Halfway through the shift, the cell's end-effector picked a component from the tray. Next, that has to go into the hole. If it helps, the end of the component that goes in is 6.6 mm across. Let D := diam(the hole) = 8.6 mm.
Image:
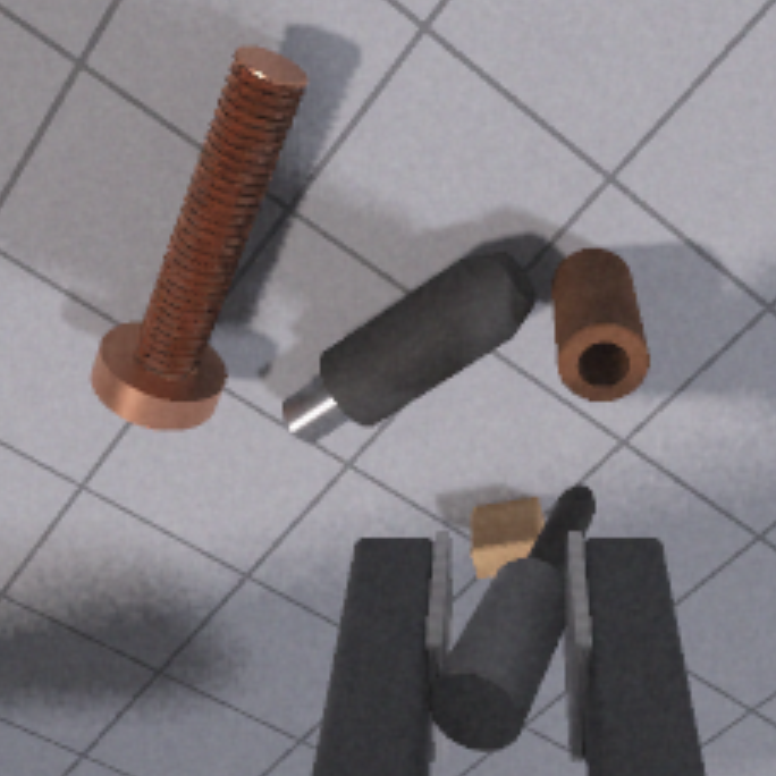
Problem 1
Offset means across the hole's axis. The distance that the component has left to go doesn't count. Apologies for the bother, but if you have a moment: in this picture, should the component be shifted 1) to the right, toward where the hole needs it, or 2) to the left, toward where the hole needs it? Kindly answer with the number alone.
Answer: 1

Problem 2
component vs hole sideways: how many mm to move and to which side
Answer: 6.1 mm, right

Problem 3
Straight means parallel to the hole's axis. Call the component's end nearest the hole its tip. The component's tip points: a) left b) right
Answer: b

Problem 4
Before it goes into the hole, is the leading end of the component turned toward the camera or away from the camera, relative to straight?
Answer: away

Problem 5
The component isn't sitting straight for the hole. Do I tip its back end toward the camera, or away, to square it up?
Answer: Away

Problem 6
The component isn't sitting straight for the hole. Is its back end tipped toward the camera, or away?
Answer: Toward

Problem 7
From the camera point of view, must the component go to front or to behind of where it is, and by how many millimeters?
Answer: To front, 21.9 mm

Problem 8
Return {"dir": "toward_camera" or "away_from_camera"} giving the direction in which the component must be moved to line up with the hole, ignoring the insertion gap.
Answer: {"dir": "toward_camera"}
